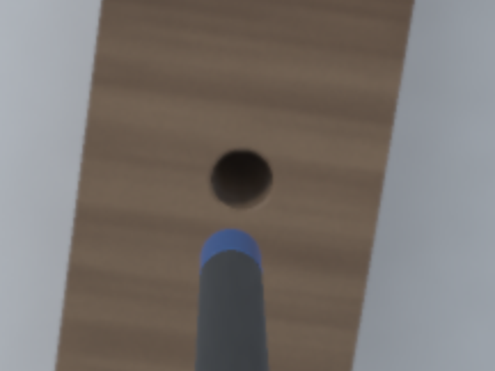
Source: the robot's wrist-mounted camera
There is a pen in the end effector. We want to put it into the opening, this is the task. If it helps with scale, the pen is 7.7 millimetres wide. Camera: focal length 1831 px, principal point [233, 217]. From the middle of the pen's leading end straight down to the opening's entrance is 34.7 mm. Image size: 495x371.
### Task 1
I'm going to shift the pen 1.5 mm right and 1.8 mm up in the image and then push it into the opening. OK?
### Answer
Yes. It's already straight, so go ahead.

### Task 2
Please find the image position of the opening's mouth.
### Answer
[241, 180]

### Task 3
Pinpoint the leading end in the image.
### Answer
[230, 256]

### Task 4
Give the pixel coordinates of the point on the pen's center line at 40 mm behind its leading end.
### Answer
[231, 354]

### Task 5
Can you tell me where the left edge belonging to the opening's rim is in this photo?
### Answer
[211, 180]

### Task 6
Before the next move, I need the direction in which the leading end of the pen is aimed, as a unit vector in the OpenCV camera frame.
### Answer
[0.00, -0.24, 0.97]

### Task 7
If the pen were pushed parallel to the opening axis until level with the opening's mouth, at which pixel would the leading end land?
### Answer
[231, 192]

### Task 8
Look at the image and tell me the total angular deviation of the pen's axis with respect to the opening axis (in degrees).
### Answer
0.5°
